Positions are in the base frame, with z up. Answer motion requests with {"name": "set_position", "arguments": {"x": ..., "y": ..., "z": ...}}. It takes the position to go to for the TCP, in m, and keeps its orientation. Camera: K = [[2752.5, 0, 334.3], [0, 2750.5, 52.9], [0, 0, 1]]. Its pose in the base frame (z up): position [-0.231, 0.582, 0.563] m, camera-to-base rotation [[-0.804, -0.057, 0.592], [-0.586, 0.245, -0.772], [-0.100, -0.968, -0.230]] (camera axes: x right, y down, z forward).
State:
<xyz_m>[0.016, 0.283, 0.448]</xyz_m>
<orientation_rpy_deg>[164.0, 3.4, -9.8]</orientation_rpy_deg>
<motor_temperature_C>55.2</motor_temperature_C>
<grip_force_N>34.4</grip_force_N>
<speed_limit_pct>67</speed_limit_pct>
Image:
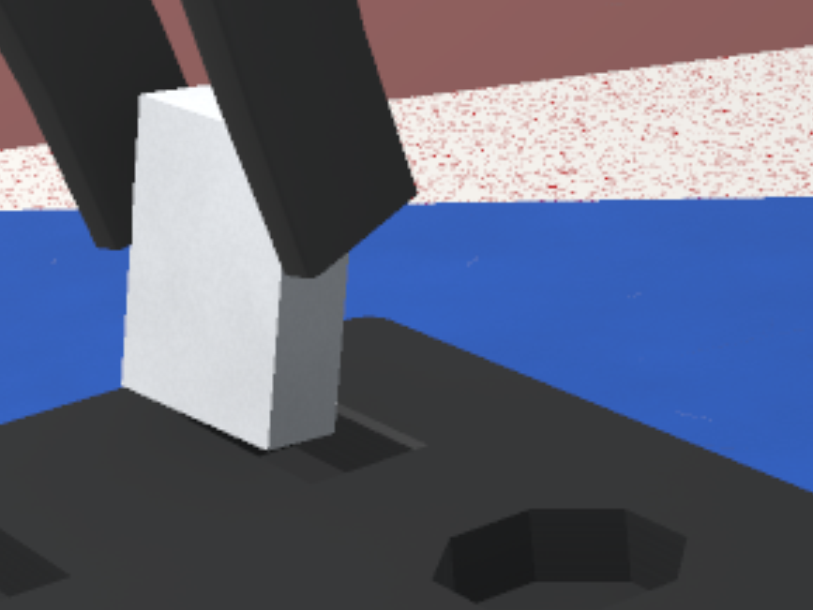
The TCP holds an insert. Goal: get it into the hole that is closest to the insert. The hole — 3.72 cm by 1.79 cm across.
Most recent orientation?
[164.0, 3.4, -9.8]

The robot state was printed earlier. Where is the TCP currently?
[0.016, 0.283, 0.448]

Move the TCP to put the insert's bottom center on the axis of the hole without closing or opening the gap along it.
{"name": "set_position", "arguments": {"x": 0.007, "y": 0.278, "z": 0.448}}

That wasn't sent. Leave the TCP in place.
{"name": "set_position", "arguments": {"x": 0.016, "y": 0.283, "z": 0.448}}
